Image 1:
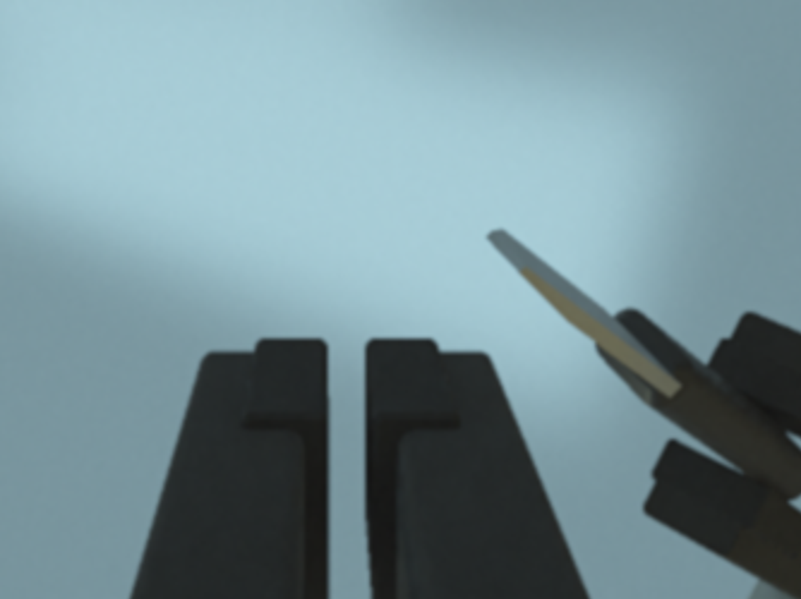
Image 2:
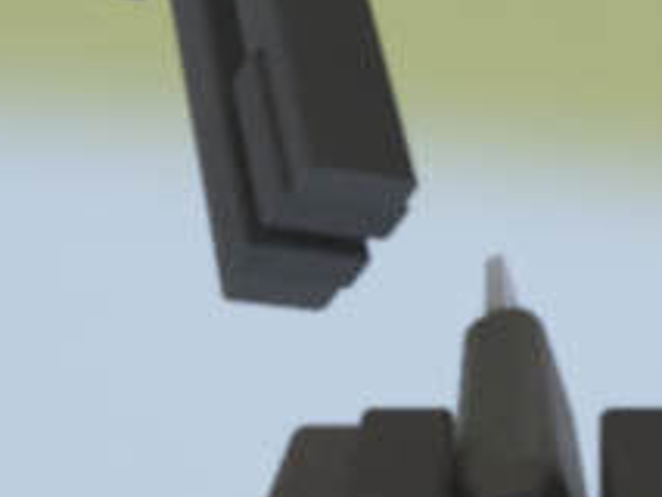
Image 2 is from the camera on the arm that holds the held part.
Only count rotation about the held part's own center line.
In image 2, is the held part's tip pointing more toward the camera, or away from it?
Away
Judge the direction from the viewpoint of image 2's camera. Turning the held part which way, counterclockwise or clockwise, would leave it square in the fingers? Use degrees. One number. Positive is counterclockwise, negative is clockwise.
-18
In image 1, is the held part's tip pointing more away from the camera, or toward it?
Toward
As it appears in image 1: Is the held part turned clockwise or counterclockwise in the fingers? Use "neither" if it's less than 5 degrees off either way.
Clockwise
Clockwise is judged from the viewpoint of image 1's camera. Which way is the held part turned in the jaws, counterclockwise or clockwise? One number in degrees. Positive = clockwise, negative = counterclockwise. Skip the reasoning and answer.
+18
